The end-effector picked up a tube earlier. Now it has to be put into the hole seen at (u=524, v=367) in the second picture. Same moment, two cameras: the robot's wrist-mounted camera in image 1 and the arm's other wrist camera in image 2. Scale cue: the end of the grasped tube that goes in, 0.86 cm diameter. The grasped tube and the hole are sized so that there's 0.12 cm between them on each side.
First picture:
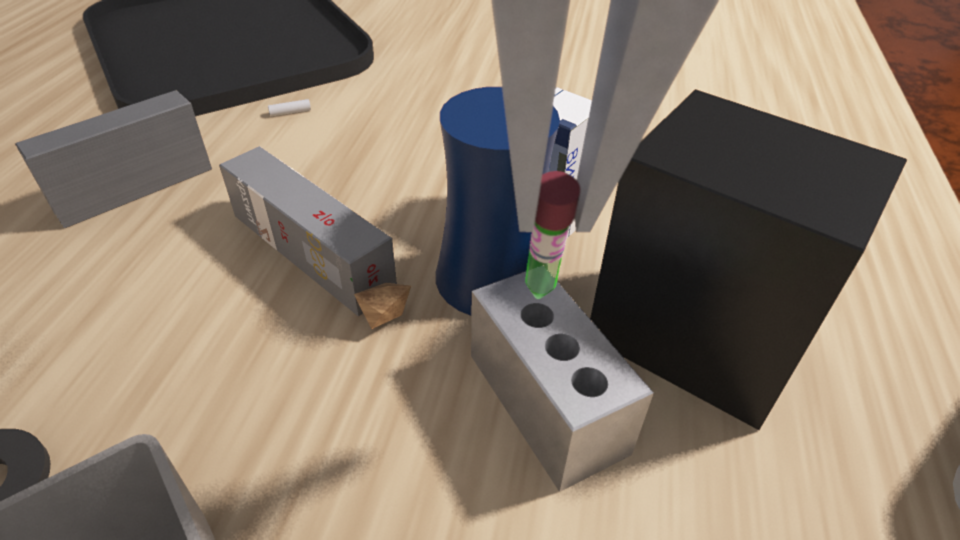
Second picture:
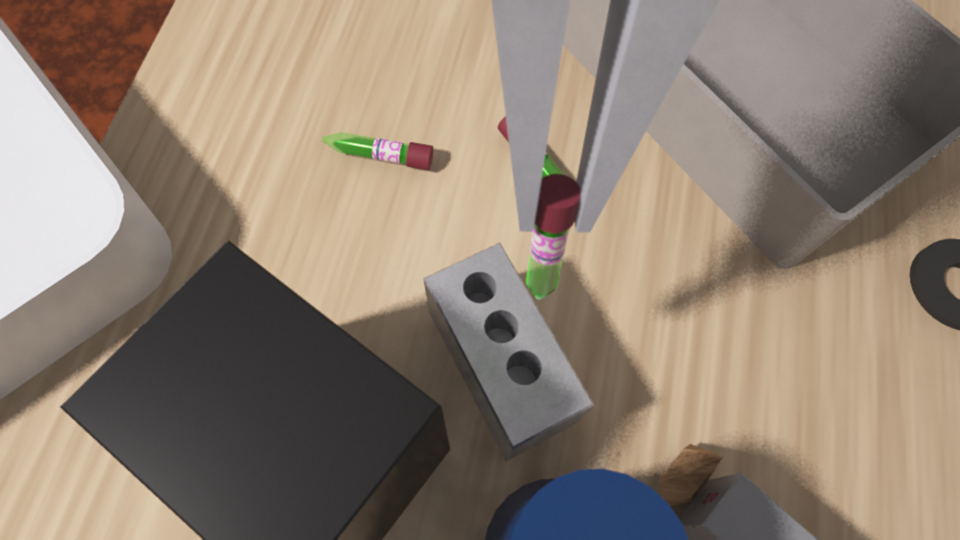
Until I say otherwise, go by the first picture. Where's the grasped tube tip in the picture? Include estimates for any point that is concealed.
(538, 295)

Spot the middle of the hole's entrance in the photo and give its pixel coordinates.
(537, 315)

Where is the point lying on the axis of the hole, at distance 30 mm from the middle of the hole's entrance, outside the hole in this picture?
(545, 246)

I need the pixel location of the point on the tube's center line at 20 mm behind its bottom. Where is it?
(545, 254)

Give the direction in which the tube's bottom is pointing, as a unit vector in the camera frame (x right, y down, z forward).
[-0.02, 0.56, 0.82]

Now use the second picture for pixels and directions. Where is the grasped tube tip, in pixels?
(539, 296)

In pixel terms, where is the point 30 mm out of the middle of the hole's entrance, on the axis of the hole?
(533, 340)

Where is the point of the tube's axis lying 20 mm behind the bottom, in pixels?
(546, 255)

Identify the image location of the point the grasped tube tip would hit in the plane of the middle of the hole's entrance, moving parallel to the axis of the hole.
(531, 322)

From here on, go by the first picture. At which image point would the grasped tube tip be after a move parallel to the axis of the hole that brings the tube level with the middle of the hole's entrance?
(531, 350)

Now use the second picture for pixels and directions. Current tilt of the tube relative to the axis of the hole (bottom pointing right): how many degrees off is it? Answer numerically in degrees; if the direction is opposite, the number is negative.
4

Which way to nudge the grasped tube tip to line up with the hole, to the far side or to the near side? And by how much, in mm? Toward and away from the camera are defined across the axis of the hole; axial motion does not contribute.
Near side, 15 mm

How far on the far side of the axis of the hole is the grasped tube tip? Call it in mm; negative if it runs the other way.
15

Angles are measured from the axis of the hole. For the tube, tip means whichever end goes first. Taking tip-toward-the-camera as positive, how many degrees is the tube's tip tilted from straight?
11 degrees
